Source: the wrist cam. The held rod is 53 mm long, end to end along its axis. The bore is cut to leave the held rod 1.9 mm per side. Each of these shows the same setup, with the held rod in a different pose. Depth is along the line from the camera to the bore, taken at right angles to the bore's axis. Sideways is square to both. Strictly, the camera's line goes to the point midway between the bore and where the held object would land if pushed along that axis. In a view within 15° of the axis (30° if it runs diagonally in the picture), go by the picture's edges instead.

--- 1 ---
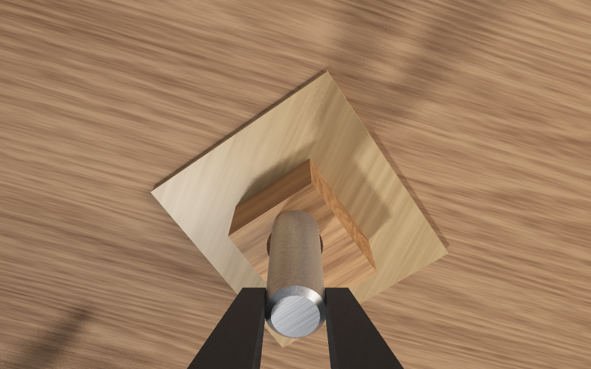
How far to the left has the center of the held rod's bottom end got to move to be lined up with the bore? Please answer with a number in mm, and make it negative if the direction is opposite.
0
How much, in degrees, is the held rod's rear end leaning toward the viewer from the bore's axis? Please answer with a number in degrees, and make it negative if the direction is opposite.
0

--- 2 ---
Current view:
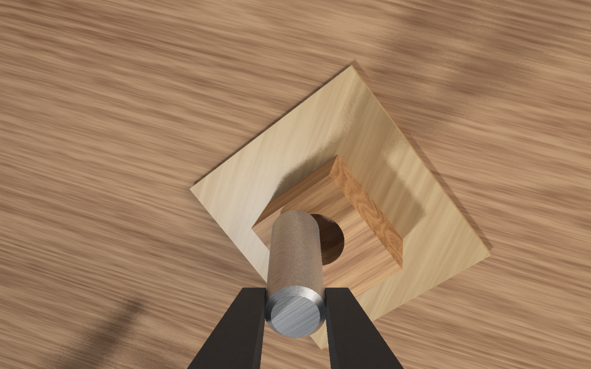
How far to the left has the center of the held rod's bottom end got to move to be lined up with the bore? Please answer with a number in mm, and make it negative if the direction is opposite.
-9

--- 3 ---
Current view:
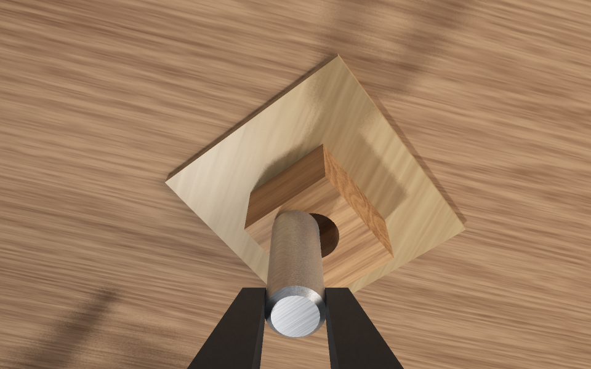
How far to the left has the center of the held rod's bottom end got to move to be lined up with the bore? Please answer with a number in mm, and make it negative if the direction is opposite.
-6
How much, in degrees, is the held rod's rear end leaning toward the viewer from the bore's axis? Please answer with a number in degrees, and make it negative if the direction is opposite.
8

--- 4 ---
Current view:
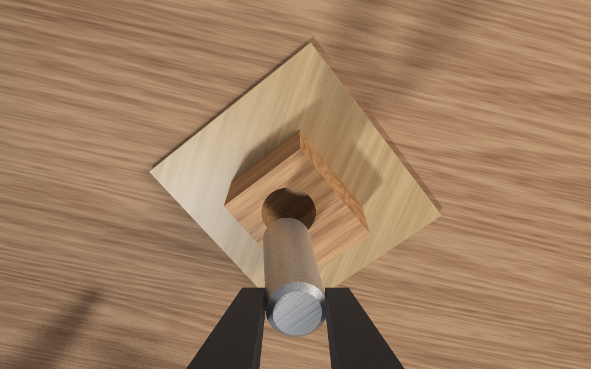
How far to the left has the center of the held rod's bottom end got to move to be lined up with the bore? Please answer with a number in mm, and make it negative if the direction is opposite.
-1
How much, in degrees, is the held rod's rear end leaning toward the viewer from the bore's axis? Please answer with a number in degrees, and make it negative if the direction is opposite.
4

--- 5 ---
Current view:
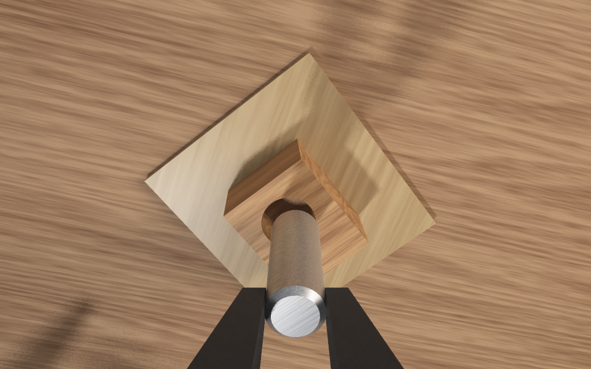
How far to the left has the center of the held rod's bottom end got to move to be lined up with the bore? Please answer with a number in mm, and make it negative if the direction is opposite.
2
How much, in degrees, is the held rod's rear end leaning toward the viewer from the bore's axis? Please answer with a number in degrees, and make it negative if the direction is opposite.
0

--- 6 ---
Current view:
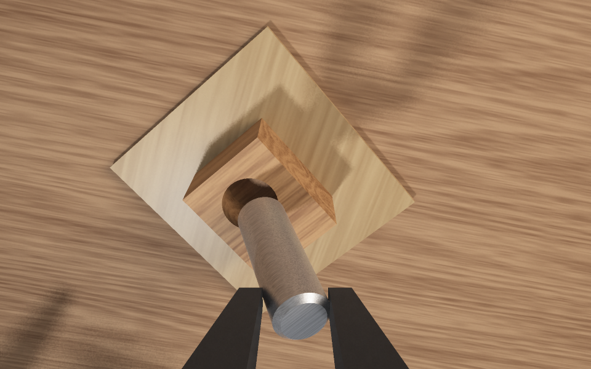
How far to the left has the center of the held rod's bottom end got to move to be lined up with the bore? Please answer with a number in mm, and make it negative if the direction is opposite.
4
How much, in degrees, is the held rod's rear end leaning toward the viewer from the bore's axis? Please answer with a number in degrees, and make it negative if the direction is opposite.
-6

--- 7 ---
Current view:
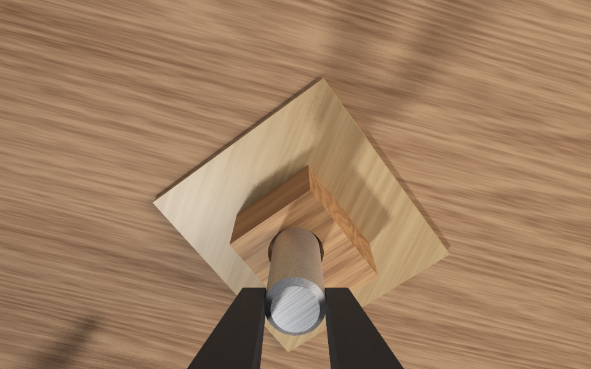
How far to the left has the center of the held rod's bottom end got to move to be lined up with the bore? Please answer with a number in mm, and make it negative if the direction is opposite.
0
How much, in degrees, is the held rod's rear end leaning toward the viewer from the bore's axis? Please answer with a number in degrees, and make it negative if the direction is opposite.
10

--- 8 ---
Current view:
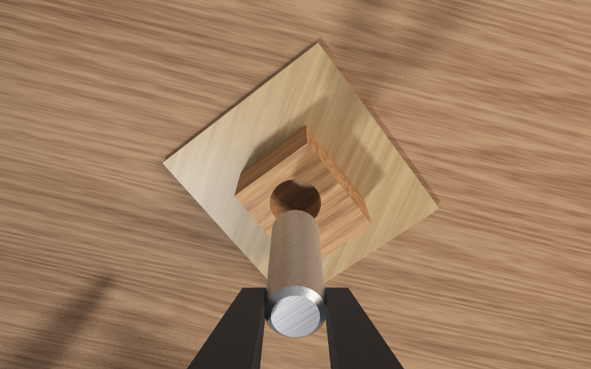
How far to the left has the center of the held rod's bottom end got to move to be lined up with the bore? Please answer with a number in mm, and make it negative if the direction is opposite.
0
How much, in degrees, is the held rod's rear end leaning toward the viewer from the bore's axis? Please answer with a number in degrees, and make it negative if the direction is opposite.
0
